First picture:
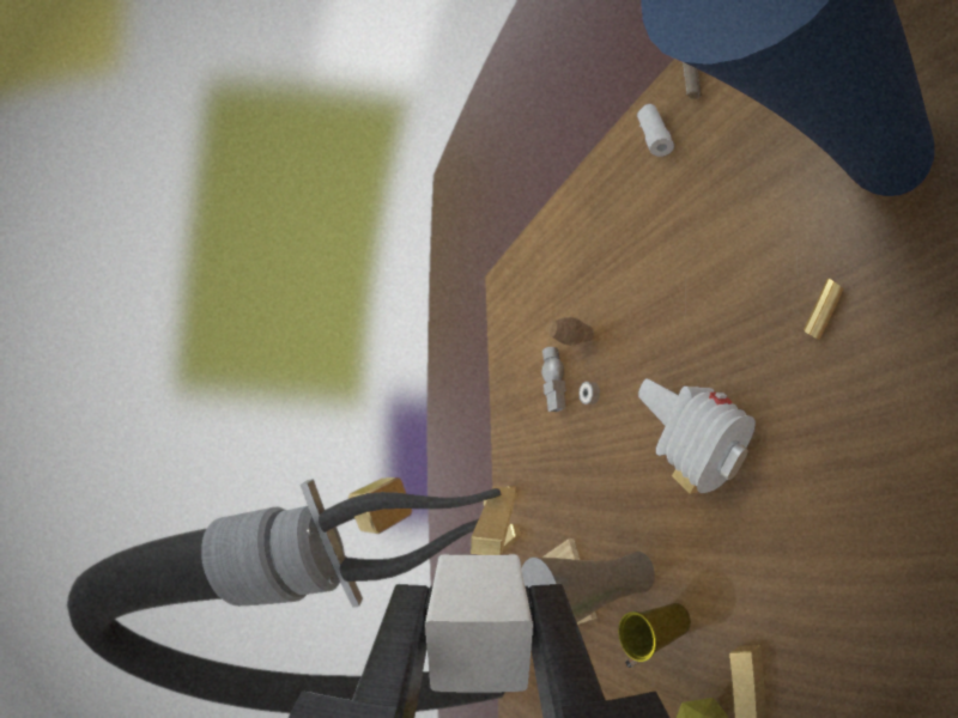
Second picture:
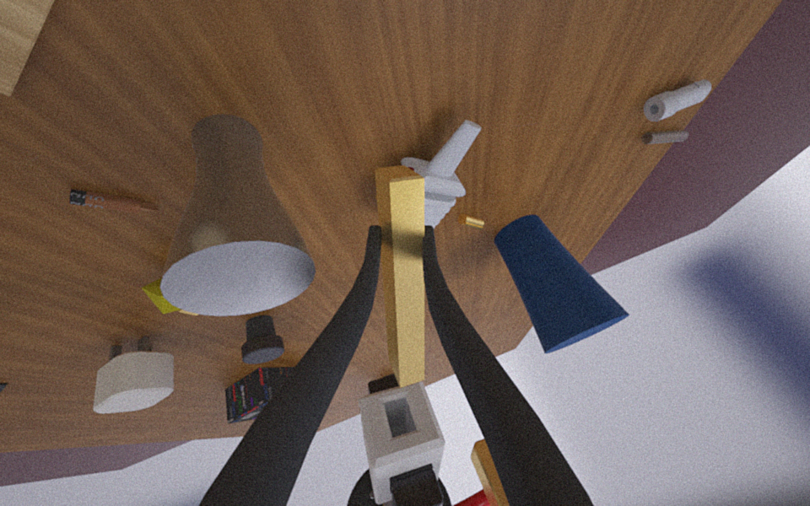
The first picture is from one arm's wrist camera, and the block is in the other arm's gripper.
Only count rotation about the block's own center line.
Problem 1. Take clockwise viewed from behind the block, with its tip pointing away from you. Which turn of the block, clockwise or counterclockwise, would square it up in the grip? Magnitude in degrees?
20 degrees clockwise
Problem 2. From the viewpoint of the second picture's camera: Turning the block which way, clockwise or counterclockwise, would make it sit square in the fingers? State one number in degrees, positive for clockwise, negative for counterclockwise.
20
